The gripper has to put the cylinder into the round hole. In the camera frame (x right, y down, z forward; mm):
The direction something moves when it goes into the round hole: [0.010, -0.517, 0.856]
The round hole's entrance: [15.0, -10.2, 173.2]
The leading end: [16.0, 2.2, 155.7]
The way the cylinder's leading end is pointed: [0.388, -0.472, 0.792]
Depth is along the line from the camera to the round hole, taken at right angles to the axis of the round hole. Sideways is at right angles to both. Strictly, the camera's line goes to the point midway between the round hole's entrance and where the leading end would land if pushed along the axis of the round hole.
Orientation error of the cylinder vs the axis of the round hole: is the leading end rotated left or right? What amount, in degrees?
right, 21.9°
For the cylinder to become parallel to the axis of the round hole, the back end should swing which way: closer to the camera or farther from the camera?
farther
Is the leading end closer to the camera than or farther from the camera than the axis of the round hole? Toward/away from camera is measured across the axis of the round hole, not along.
farther
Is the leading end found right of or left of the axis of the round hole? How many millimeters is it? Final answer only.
right, 1.0 mm
